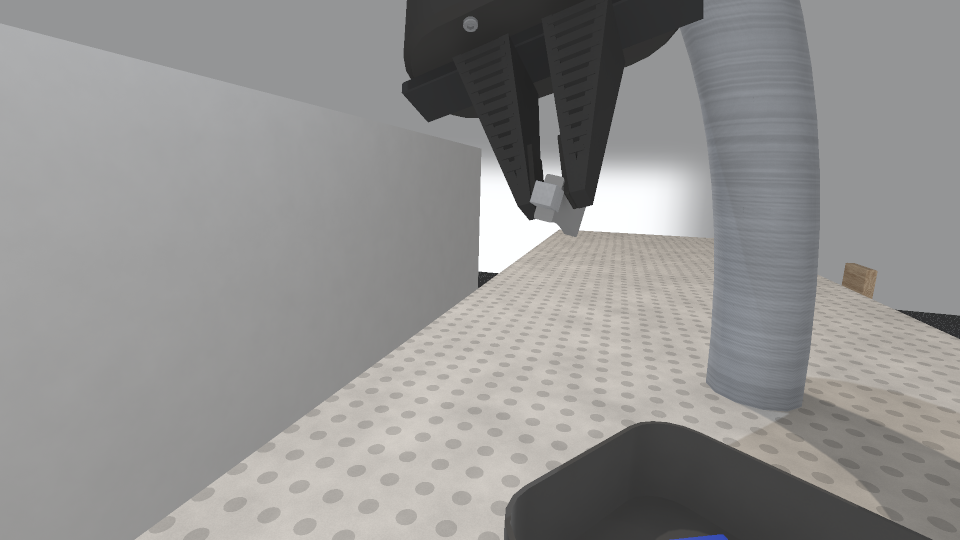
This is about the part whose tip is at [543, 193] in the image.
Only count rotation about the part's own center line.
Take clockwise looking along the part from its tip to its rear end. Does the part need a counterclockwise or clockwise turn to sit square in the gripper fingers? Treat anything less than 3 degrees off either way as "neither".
Counterclockwise
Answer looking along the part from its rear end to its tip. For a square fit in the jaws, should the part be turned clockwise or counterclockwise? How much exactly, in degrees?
27 degrees clockwise
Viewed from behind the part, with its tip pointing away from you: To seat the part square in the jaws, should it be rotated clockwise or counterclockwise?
Clockwise
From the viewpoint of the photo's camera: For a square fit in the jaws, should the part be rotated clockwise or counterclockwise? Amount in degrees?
27 degrees counterclockwise
